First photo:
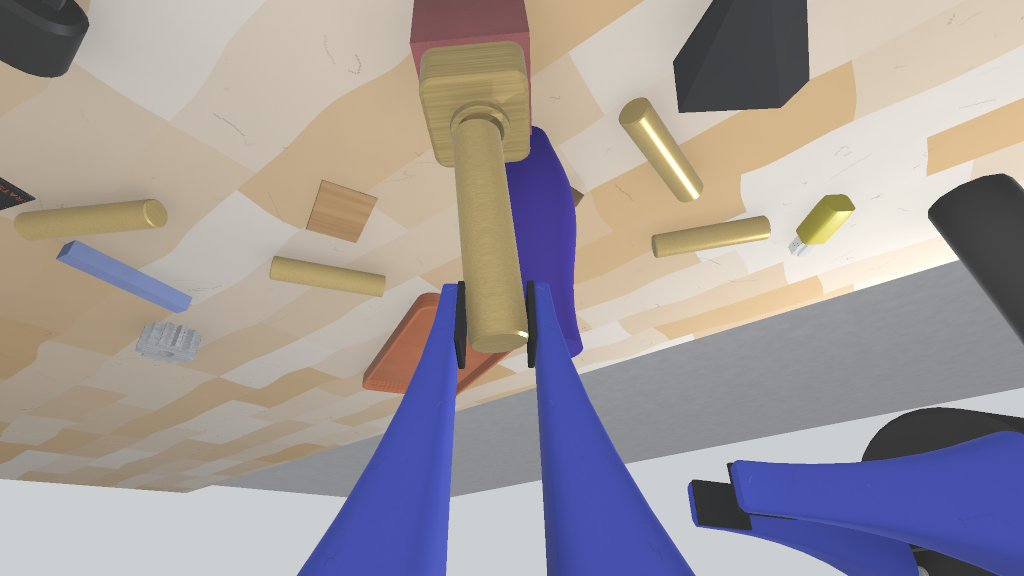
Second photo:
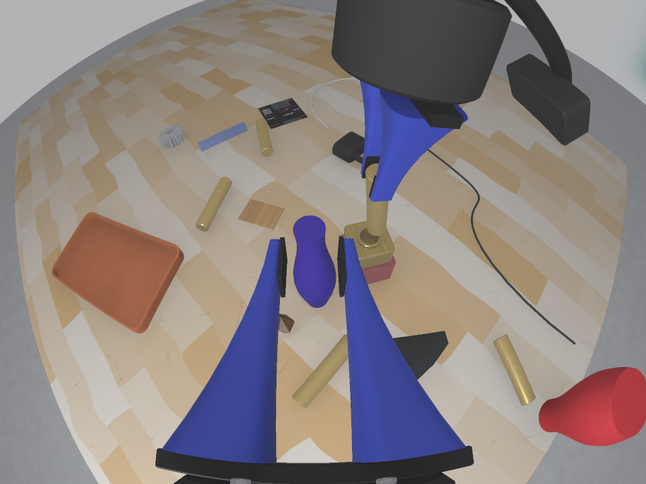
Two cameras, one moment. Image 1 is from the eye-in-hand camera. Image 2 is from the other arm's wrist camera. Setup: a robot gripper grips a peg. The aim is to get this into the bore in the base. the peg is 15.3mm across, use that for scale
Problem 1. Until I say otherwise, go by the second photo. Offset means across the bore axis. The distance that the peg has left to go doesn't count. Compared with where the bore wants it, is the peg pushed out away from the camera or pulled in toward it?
Pushed out
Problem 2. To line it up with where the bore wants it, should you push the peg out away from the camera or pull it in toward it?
Pull in
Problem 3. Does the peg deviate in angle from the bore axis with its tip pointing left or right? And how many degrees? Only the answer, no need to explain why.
right, 5°
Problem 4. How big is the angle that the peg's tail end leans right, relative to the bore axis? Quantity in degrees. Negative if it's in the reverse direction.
-5
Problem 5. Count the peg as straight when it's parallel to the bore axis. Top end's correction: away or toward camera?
away
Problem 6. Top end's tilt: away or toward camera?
toward
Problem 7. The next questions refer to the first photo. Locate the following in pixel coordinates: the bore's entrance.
[480, 133]
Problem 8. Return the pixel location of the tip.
[476, 136]
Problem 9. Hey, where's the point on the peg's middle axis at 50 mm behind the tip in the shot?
[491, 275]
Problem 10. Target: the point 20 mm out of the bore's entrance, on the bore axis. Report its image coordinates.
[482, 175]
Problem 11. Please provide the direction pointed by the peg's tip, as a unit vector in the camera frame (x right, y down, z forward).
[-0.12, -0.89, 0.43]
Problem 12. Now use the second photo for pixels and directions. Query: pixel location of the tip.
[376, 227]
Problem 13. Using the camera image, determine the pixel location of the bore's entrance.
[369, 235]
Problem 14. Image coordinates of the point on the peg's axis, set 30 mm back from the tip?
[377, 207]
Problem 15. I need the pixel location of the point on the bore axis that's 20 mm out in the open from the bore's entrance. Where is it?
[372, 221]
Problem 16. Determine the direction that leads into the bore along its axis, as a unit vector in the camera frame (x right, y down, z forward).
[0.02, 0.52, 0.85]
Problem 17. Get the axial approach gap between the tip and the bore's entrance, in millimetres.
8.2 mm
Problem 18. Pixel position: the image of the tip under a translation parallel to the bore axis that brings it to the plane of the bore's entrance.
[375, 233]
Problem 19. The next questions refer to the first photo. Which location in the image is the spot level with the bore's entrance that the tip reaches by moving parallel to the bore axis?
[475, 119]
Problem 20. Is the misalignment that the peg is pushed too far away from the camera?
No
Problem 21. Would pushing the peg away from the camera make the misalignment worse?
No
